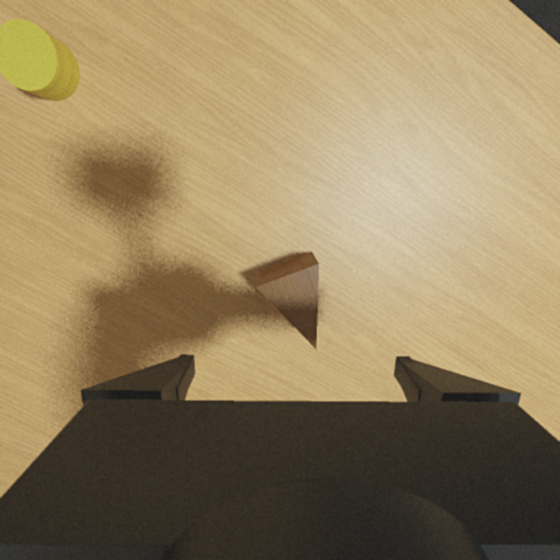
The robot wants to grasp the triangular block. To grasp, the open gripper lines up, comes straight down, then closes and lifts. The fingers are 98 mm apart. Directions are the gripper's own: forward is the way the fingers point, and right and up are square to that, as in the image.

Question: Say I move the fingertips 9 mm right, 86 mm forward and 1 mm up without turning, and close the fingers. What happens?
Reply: It's held firmly, and lifts cleanly.
